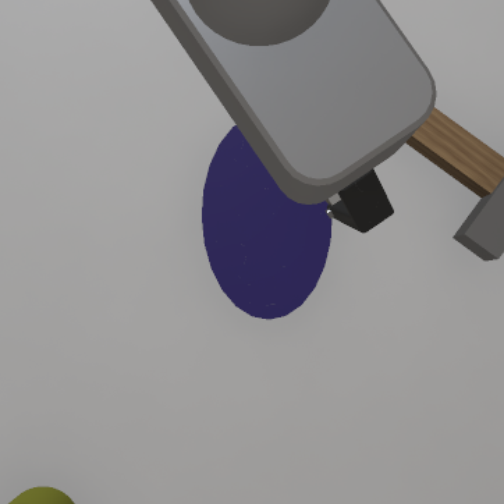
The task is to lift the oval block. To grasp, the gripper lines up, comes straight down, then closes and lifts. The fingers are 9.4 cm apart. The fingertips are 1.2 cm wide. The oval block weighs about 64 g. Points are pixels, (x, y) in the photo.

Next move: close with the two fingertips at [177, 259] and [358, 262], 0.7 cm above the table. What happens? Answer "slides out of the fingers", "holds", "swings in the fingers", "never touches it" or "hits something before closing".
holds
